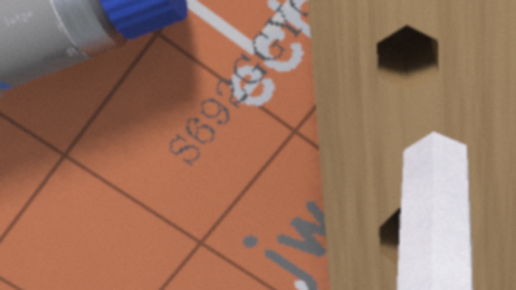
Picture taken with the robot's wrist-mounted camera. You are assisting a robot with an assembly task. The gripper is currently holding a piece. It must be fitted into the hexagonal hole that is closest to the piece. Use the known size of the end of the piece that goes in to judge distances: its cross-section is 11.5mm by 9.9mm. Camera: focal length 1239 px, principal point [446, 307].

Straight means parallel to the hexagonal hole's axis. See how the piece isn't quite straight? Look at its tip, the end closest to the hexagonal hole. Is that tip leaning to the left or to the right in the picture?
Right

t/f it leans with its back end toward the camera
false

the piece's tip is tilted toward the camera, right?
yes

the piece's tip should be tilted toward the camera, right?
no

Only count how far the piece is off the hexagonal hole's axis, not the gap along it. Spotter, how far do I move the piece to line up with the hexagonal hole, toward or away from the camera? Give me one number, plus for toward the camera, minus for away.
+5.9 mm

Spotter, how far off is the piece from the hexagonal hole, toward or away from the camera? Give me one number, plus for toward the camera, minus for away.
-5.9 mm

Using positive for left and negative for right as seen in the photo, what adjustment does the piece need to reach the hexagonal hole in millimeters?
+1.6 mm

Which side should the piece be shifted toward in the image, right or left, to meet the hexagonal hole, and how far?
Left, 1.6 mm

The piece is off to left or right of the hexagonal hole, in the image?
Right

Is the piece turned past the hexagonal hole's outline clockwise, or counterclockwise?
counterclockwise

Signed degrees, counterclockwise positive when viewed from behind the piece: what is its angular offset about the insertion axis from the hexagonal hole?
+4

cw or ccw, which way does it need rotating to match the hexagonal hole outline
cw
